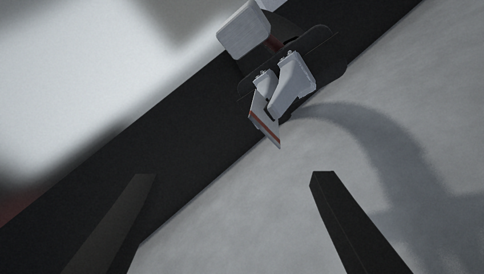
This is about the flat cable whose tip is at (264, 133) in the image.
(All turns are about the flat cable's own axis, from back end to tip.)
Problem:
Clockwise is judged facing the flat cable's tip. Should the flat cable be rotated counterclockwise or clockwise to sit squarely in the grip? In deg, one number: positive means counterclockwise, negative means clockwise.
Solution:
-7
